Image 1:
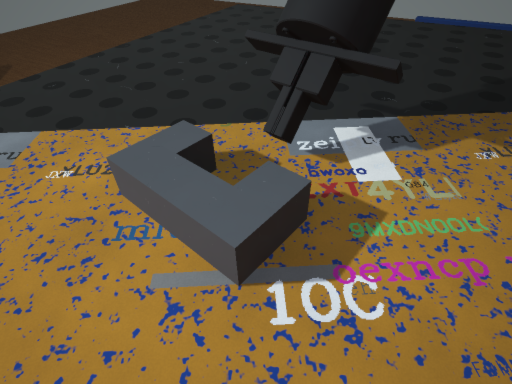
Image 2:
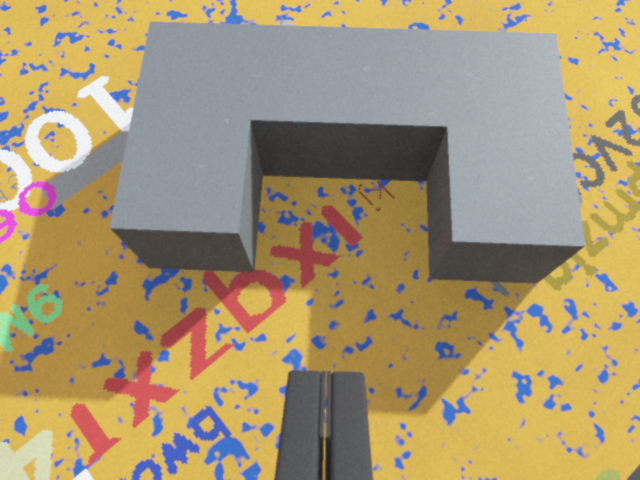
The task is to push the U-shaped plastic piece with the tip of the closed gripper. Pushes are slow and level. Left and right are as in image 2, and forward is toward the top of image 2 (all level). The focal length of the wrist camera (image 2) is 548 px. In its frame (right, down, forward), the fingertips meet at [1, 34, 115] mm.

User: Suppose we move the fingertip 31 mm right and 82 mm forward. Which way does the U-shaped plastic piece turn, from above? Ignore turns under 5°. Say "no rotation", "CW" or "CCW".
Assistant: CCW

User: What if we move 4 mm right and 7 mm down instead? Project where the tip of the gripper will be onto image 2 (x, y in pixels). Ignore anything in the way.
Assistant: [343, 405]

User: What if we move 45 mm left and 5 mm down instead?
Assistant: [121, 405]

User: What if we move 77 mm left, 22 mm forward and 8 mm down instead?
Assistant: [2, 312]

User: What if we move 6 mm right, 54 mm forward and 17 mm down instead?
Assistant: [347, 202]

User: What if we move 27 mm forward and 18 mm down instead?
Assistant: [325, 301]
